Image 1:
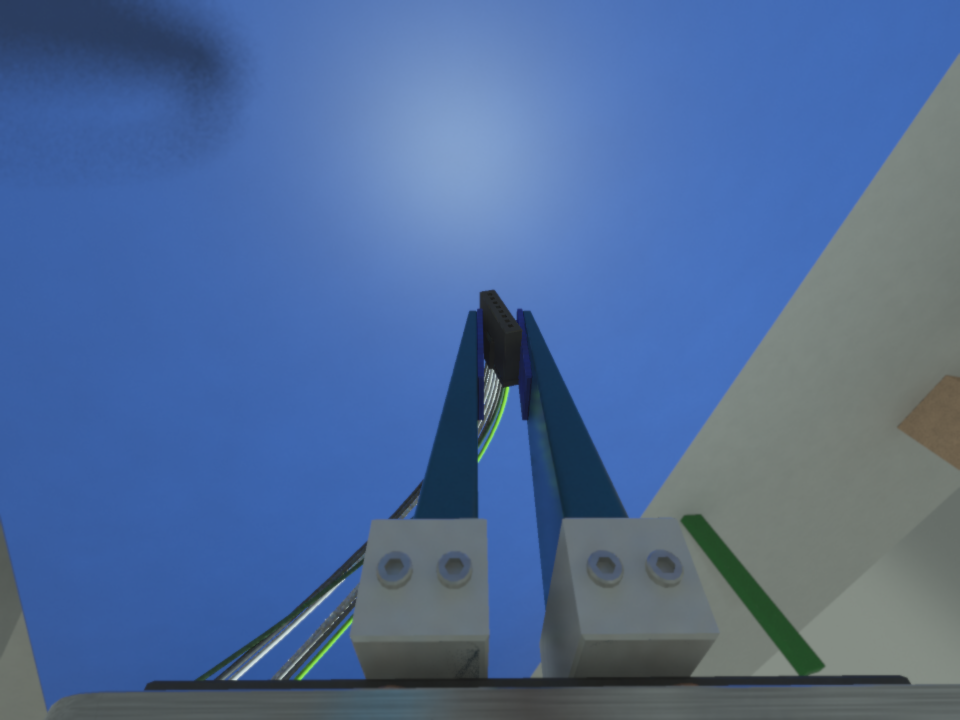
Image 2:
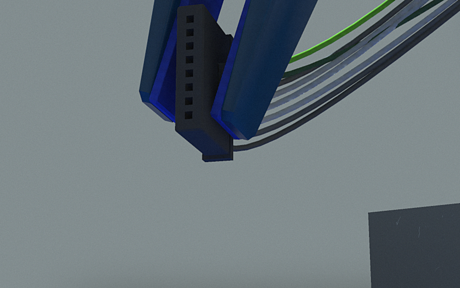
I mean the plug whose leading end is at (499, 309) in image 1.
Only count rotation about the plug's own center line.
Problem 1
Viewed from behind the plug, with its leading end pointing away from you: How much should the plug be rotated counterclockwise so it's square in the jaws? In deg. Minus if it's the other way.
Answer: 17

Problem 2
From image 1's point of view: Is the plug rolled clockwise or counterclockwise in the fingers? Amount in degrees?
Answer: counterclockwise, 17°

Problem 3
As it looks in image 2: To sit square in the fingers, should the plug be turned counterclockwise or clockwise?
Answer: clockwise
